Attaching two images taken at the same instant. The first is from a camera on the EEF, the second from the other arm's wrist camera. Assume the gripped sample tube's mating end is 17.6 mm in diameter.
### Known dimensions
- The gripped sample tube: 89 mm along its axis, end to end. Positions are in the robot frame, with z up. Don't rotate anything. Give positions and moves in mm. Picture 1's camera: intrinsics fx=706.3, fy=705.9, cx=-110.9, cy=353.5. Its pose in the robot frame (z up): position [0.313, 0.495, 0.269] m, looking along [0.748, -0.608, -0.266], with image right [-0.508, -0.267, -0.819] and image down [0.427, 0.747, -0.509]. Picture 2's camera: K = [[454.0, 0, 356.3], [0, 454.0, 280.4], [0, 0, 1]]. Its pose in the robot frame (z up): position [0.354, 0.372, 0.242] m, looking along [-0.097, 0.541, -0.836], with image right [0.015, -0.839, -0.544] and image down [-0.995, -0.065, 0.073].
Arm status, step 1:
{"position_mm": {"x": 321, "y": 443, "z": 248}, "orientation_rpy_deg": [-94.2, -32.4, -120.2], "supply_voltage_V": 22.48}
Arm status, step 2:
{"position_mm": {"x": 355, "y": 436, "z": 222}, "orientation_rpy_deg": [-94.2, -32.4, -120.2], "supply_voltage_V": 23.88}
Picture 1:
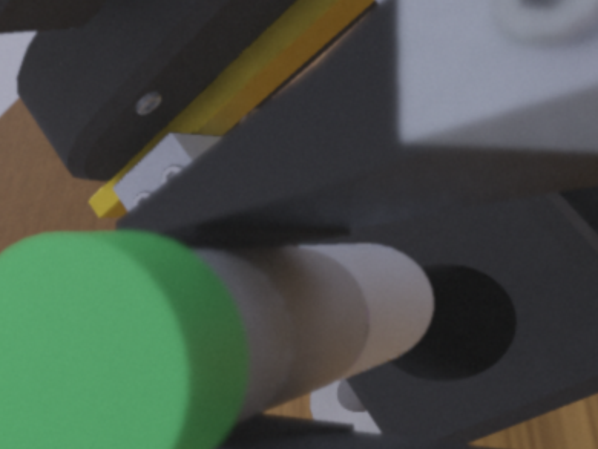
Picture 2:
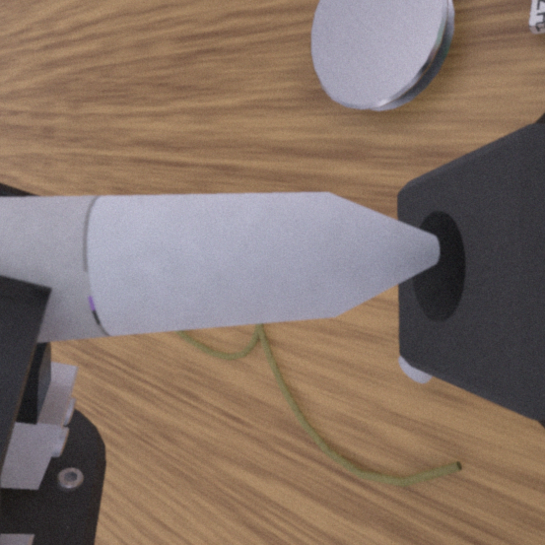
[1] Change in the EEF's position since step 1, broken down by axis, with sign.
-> {"x": 34, "y": -7, "z": -26}

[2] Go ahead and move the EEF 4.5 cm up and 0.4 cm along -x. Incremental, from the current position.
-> {"x": -4, "y": 0, "z": 45}

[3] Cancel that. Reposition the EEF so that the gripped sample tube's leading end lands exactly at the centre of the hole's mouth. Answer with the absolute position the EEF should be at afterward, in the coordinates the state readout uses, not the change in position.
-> {"x": 352, "y": 438, "z": 215}
